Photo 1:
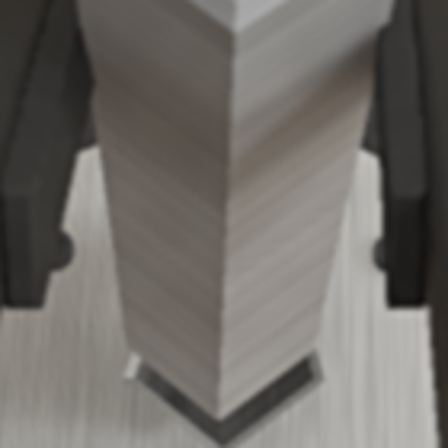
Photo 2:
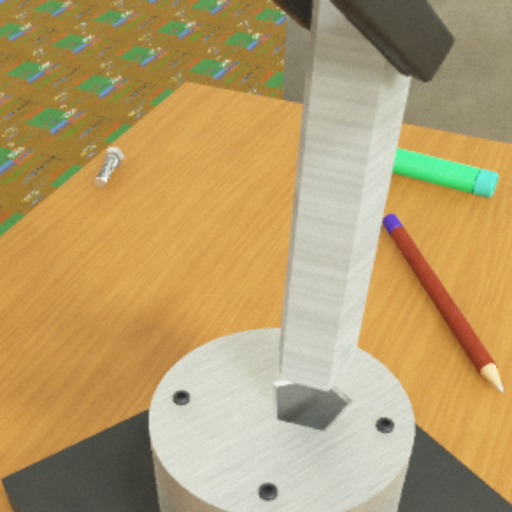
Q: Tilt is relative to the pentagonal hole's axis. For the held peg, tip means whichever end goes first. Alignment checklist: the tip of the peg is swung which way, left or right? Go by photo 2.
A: left

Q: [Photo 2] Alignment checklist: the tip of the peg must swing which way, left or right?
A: right

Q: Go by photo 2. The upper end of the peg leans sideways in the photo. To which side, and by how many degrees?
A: Right, 2°
